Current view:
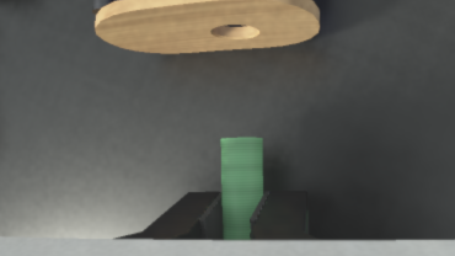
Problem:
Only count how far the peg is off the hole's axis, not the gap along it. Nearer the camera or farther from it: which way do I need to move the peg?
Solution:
Farther from it.
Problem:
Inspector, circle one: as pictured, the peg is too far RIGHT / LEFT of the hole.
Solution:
Right
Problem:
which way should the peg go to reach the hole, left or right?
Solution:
left
